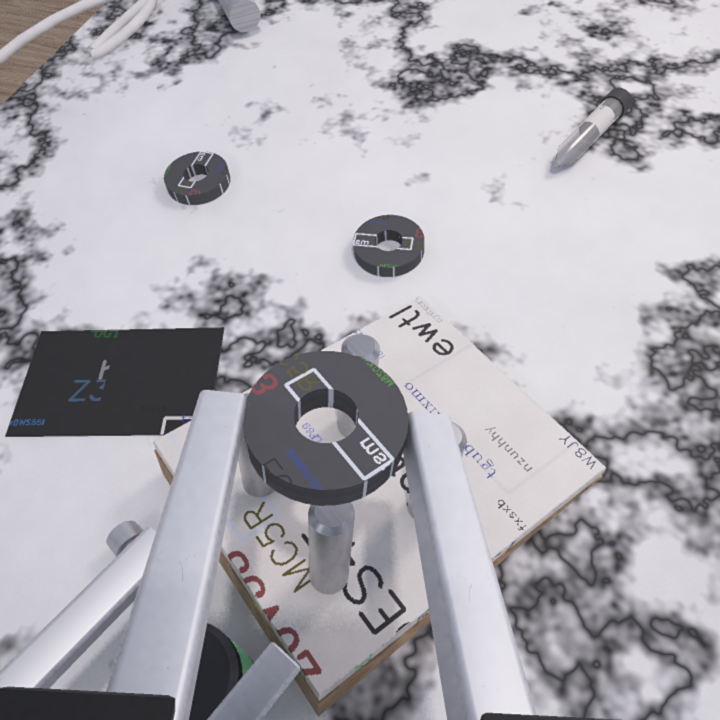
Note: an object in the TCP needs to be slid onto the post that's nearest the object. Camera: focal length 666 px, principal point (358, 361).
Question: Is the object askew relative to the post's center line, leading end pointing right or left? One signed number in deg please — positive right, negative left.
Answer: 0

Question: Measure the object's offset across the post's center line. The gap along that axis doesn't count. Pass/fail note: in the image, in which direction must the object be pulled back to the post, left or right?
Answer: Right

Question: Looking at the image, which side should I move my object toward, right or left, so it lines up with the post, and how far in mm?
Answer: Right, 2 mm

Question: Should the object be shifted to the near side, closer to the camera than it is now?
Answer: No

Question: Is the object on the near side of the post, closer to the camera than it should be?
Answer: Yes

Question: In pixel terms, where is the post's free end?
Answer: (331, 511)

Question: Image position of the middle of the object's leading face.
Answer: (325, 433)

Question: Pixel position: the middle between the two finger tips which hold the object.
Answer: (325, 419)

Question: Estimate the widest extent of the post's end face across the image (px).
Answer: 34

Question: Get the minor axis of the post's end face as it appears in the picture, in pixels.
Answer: 31

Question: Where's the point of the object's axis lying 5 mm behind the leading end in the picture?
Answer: (326, 420)

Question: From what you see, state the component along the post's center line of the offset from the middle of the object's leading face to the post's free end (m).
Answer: 0.044

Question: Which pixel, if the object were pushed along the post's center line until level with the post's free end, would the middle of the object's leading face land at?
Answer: (323, 520)

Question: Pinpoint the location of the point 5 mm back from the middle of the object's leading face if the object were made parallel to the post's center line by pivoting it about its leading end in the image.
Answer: (326, 420)
